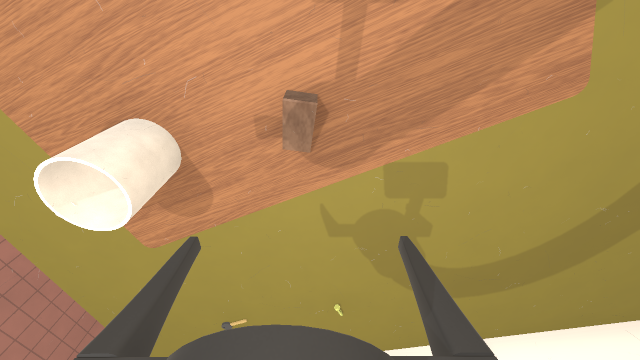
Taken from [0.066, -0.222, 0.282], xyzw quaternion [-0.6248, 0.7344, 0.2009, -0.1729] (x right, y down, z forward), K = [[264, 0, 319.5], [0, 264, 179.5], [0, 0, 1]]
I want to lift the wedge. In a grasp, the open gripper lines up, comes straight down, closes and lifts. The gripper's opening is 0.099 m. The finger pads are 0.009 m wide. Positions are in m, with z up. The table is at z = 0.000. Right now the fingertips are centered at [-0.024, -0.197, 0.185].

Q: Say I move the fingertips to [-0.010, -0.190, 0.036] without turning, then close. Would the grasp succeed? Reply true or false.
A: false

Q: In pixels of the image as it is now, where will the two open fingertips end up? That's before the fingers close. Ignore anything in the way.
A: [247, 121] and [351, 120]
